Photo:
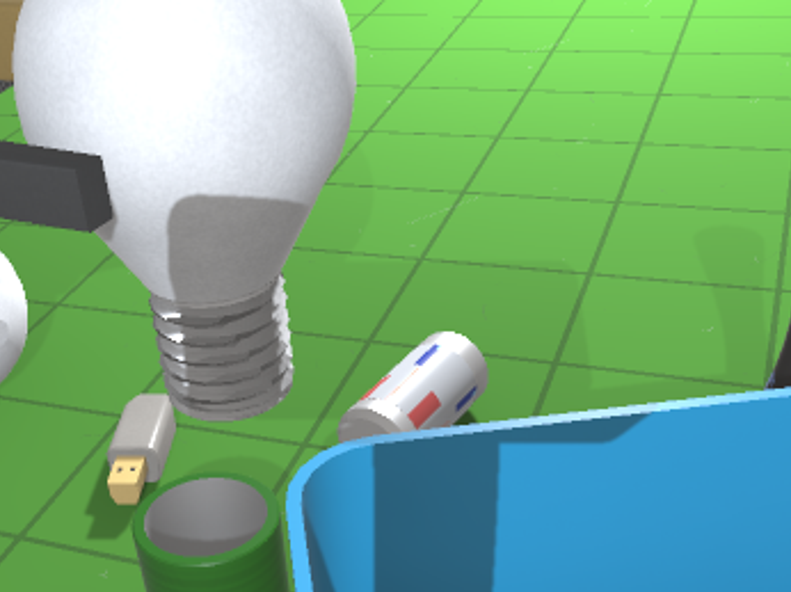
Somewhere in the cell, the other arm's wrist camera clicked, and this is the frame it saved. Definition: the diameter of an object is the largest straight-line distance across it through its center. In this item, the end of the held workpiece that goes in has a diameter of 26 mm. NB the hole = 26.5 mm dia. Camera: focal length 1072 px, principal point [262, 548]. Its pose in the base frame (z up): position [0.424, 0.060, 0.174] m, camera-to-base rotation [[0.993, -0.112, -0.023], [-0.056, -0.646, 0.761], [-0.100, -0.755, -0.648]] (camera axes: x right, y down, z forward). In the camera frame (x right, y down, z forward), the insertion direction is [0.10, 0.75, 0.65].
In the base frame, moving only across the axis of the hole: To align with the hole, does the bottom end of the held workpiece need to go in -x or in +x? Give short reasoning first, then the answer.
Move right ≈ -9.2 mm, along [1.00, 0.07, 0.00]
Move away from the camera ≈ -4.2 mm, along [-0.07, 1.00, 0.00]
x: -9.2 × 1.0 + -4.2 × -0.07 = -8.9 mm
So: -x

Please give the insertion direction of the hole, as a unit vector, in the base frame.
[0.00, 0.00, -1.00]

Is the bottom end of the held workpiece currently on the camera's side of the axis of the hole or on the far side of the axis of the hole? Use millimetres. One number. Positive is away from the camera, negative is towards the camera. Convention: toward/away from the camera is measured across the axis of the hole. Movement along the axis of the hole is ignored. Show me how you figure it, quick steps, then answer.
Bottom at [230, 387], hole at [205, 515]
Gap along the axis ≈ 27.6 mm
Pushed straight in, it lands at [246, 497]
Its miss has a component of 12.0 px away from the camera
Scale that way ≈ 2.88 px/mm
Offset = 12.0 / 2.88 = 4.2 mm
So: 4.2

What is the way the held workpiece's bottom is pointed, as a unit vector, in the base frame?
[0.00, 0.01, -1.00]

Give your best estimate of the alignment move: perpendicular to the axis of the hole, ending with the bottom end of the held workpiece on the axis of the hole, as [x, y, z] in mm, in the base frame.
[-8.9, -4.8, 0.0]

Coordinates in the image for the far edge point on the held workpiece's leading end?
[225, 357]

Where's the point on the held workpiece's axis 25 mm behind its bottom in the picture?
[213, 272]

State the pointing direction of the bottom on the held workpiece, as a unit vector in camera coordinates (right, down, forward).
[0.10, 0.75, 0.65]

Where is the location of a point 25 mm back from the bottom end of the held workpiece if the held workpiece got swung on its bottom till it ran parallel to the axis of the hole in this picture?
[214, 271]

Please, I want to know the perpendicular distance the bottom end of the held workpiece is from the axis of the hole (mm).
10.1
